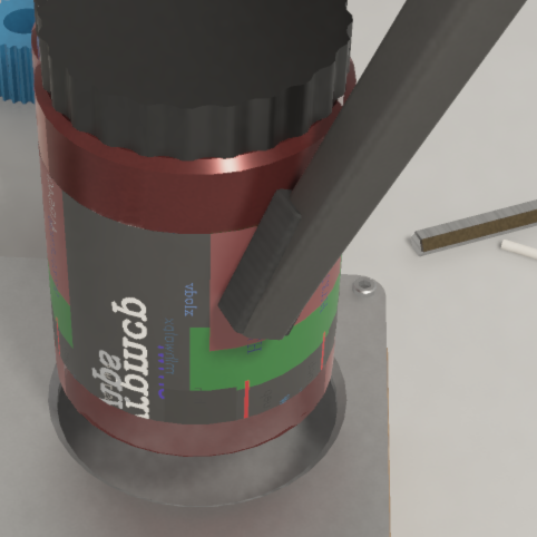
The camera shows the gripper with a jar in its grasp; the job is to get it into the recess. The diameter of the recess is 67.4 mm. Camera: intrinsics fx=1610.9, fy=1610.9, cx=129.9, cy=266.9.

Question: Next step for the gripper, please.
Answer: It's lined up and straight, so guide it straight in.

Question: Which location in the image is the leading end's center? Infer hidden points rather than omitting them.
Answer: (194, 358)

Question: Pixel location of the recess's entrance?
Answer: (196, 391)

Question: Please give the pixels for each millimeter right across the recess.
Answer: 4.2

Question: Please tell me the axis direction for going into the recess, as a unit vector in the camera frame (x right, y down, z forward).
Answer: [0.03, 0.74, 0.67]

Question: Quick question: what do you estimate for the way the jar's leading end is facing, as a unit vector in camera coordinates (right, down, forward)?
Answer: [0.03, 0.74, 0.67]

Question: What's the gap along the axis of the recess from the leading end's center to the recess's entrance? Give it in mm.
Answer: 11.3 mm

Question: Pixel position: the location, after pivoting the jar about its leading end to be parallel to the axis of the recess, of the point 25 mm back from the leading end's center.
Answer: (194, 279)

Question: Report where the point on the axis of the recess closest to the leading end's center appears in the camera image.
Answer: (196, 358)

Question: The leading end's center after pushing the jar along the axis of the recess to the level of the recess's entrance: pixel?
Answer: (194, 391)
